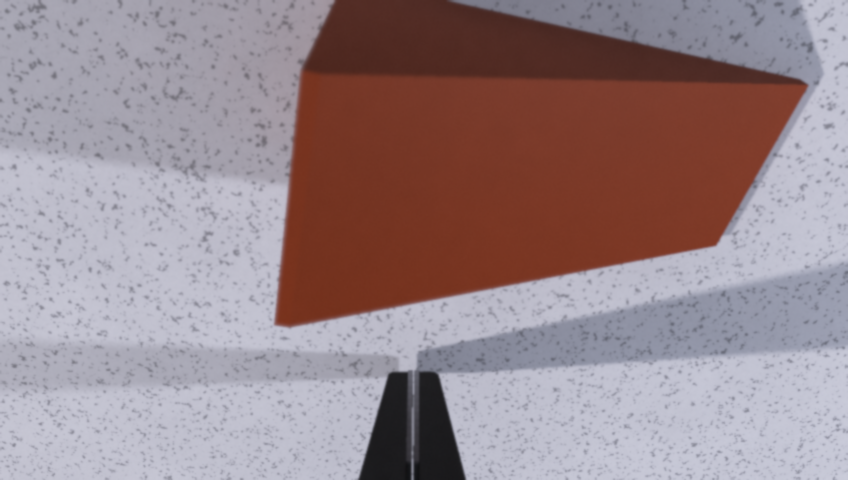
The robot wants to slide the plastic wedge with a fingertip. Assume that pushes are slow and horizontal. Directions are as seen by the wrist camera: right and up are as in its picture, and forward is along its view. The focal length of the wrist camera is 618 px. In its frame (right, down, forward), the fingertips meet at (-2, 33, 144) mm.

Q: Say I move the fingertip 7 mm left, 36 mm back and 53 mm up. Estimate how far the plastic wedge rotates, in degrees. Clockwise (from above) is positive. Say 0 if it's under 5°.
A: 25

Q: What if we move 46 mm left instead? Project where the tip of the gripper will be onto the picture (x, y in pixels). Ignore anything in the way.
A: (213, 380)
